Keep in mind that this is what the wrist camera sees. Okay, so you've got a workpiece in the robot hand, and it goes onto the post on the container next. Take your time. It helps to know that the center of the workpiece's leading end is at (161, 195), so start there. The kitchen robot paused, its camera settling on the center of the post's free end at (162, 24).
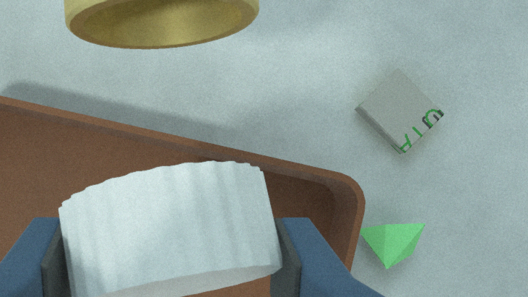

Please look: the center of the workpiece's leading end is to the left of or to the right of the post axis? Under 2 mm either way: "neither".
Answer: Left
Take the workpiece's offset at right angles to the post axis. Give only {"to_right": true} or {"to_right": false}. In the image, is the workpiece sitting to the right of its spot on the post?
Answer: {"to_right": false}
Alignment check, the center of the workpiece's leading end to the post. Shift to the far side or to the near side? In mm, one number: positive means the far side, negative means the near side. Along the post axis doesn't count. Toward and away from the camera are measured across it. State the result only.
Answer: -7.5
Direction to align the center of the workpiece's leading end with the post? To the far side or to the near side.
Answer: Near side
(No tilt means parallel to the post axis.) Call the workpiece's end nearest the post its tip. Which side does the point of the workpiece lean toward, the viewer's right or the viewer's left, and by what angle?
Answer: The viewer's left, 7°
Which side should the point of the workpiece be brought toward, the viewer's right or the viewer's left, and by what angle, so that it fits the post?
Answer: The viewer's right, 7°
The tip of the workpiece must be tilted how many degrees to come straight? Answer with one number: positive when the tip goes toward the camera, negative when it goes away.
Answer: +12°
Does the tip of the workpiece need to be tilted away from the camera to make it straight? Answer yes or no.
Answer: no
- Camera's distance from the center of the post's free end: 12.9 cm
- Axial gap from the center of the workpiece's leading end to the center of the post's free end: 33.2 mm
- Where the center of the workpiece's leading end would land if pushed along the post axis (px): (151, 35)
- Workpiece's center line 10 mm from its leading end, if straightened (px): (164, 244)
